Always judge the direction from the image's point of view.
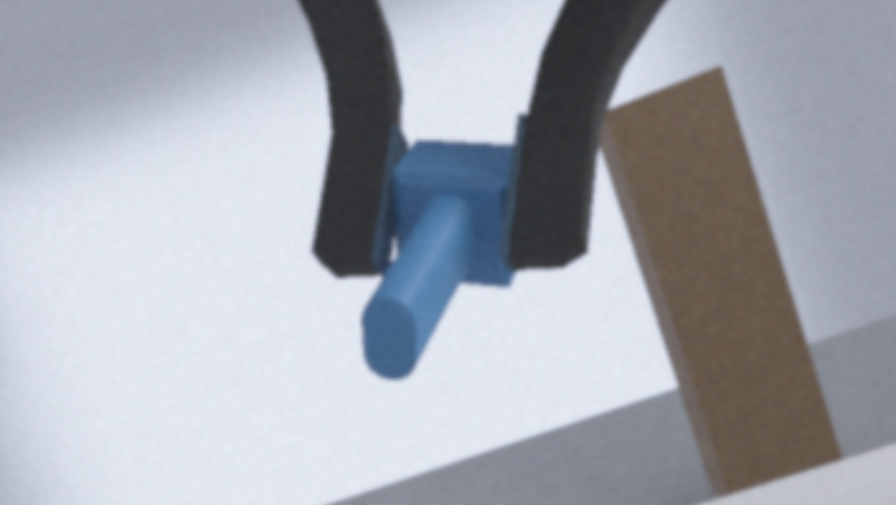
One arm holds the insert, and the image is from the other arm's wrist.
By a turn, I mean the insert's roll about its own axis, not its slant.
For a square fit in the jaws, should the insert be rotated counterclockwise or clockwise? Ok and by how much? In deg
Counterclockwise, 8 degrees
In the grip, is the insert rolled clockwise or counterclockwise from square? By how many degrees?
Clockwise, 8 degrees
